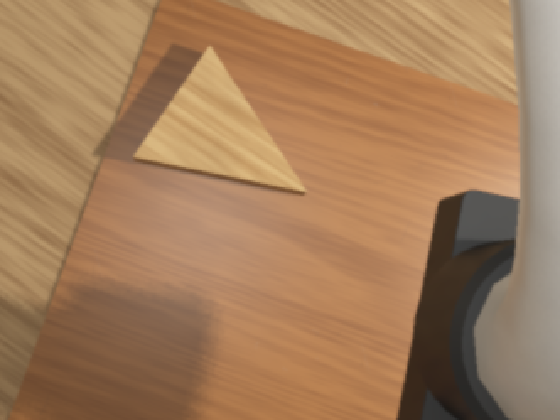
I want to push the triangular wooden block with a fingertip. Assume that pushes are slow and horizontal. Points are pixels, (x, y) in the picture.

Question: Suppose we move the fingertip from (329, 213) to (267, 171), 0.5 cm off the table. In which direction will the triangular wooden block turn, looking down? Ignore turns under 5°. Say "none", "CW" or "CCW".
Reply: none
